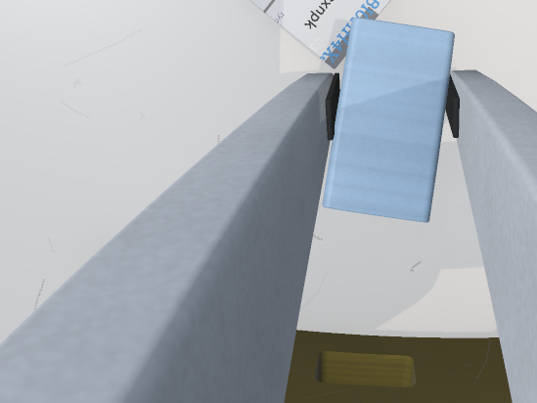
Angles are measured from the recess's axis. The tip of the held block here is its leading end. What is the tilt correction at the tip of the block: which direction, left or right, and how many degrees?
Right, 5°
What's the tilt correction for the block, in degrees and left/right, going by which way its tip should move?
5° right
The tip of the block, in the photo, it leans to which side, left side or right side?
left
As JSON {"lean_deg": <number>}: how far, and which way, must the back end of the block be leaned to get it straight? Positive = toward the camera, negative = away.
{"lean_deg": 14}
